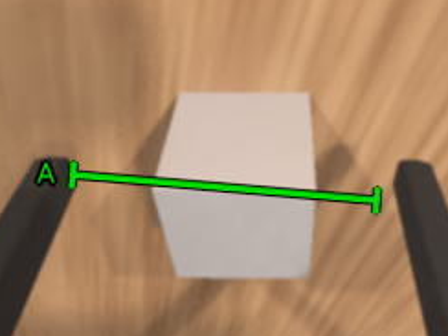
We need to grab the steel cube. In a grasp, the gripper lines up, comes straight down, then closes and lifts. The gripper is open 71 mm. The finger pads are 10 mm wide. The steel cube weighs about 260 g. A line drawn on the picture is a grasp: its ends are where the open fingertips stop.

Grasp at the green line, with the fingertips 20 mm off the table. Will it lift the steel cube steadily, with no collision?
Yes.
